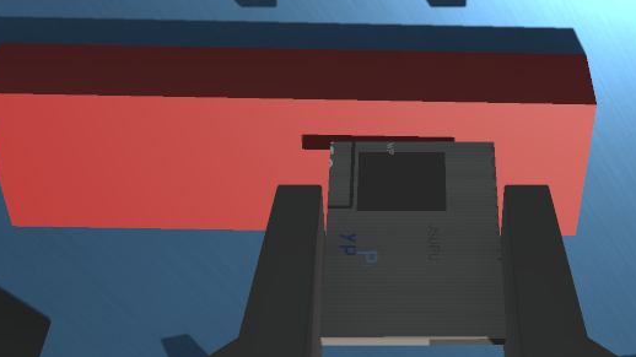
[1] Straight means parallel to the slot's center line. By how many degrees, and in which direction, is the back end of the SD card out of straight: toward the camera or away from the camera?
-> 13°, away from the camera
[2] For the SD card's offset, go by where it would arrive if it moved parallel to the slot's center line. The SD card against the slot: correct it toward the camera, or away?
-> away
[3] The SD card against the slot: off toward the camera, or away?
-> toward the camera
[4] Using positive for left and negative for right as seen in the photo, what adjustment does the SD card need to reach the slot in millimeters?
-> +5 mm
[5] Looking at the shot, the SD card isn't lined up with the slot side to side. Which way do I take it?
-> Left
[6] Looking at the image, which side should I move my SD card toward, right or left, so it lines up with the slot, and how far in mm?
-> Left, 5 mm
